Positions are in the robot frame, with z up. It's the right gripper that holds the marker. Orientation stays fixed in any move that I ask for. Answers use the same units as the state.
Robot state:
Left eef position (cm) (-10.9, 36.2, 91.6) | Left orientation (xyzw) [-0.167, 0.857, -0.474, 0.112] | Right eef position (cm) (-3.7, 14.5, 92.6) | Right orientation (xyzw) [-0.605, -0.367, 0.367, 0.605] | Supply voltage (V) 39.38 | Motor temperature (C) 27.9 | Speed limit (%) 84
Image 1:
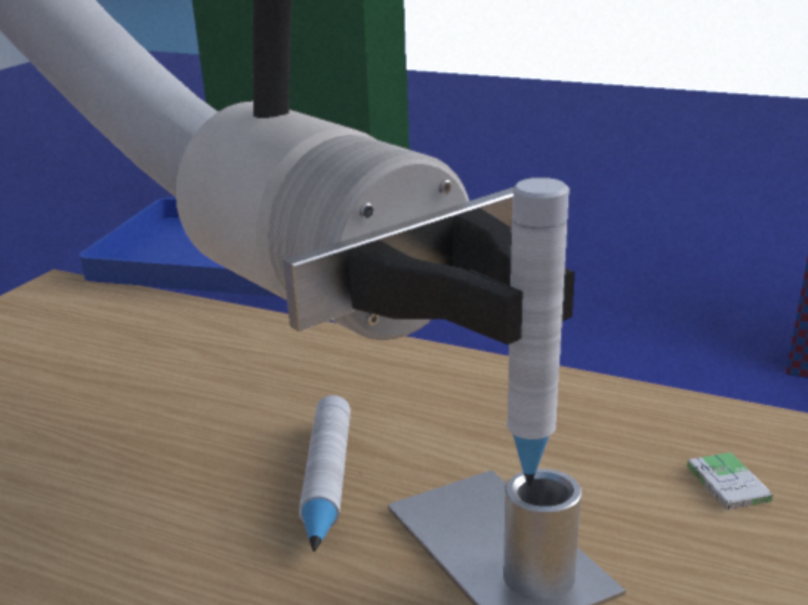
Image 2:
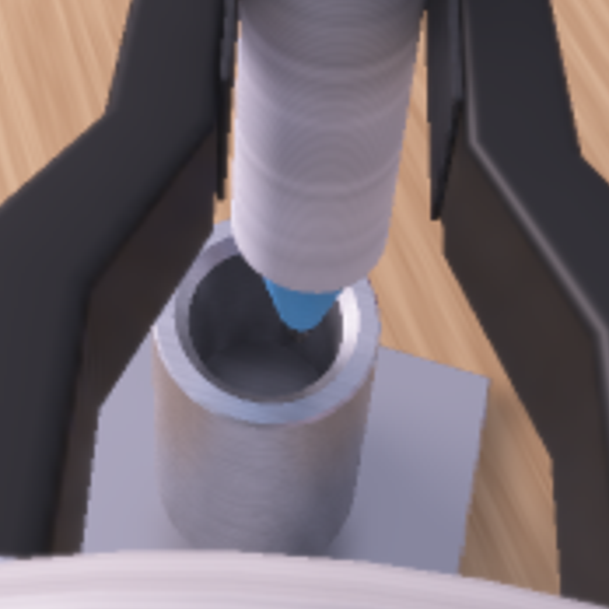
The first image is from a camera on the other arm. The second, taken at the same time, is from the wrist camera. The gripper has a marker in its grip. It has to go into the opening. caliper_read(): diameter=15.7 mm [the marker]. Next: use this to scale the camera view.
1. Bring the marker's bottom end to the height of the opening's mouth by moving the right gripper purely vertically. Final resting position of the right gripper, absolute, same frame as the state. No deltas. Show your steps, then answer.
Now at (-3.7, 14.5, 92.6)
Move by (0.0, 0.0, -0.2)
x: -3.7 + 0.0 = -3.7
y: 14.5 + 0.0 = 14.5
z: 92.6 - 0.2 = 92.4
So: (-3.7, 14.5, 92.4)
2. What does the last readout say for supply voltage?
39.38 V
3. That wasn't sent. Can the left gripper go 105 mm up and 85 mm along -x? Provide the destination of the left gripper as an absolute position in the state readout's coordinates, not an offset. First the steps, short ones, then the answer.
Now at (-10.9, 36.2, 91.6)
Move by (-8.5, 0.0, 10.5)
x: -10.9 - 8.5 = -19.4
y: 36.2 + 0.0 = 36.2
z: 91.6 + 10.5 = 102.1
So: (-19.4, 36.2, 102.1)
